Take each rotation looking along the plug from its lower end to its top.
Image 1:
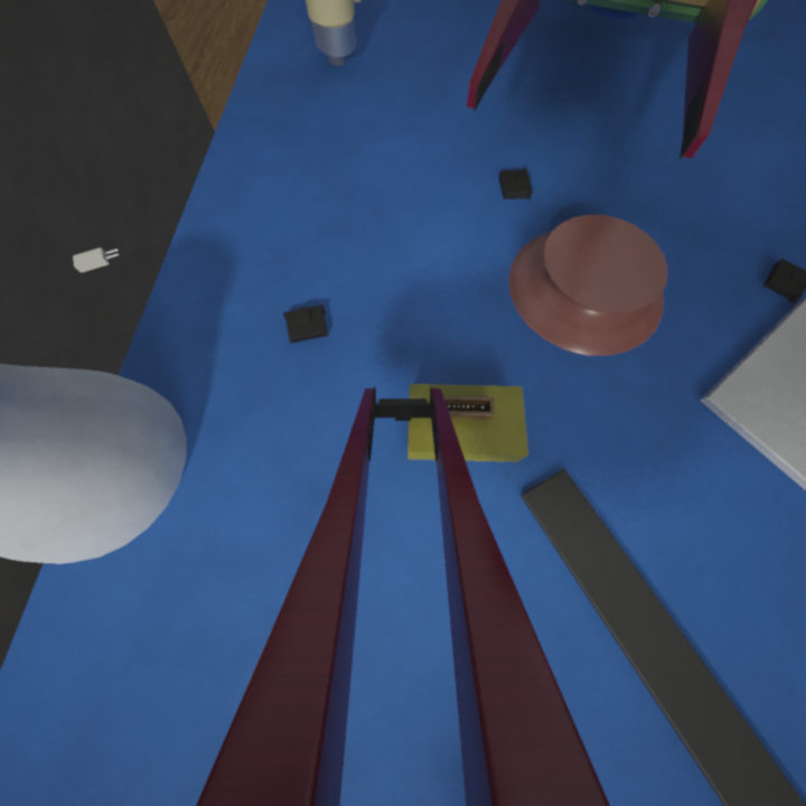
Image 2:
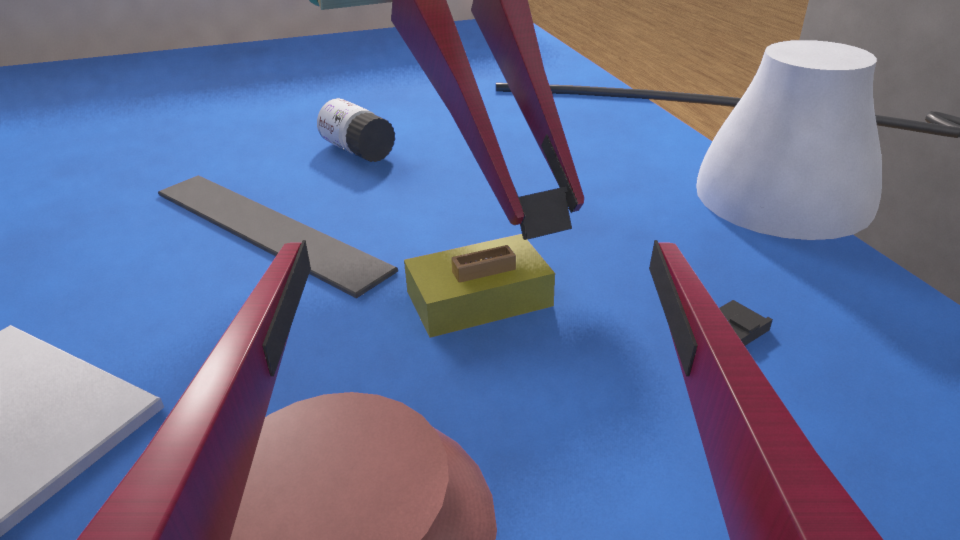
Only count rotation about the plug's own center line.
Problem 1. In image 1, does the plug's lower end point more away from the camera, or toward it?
away
